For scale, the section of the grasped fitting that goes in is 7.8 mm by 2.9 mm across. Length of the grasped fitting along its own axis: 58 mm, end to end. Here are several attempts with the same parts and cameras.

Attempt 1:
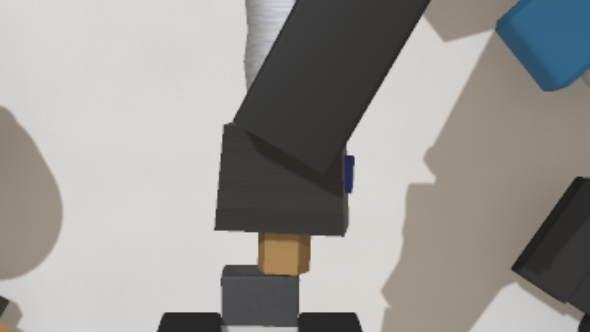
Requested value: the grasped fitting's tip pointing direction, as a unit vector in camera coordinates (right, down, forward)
[-0.02, 0.95, 0.31]
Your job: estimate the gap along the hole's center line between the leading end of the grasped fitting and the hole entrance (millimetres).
0.3 mm

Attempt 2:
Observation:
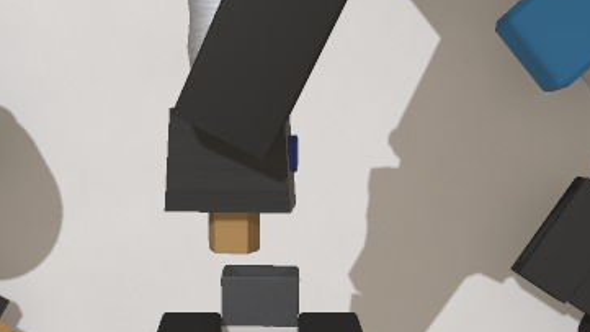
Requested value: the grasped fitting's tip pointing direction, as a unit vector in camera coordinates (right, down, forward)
[0.00, 0.95, 0.30]
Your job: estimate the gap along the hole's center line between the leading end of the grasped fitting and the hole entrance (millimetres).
2.0 mm

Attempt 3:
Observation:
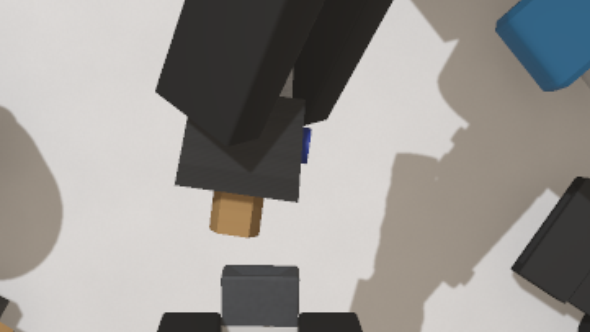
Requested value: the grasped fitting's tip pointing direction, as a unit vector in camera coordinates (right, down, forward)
[-0.13, 0.95, 0.28]
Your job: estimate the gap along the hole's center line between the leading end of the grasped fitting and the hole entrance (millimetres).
3.8 mm
